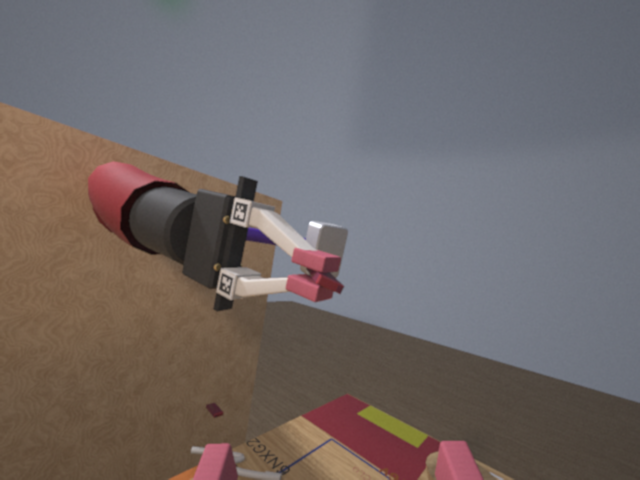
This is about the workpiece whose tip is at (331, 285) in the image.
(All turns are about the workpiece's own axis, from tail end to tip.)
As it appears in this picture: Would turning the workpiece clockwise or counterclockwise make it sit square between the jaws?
counterclockwise

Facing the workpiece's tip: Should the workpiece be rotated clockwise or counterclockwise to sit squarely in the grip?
counterclockwise
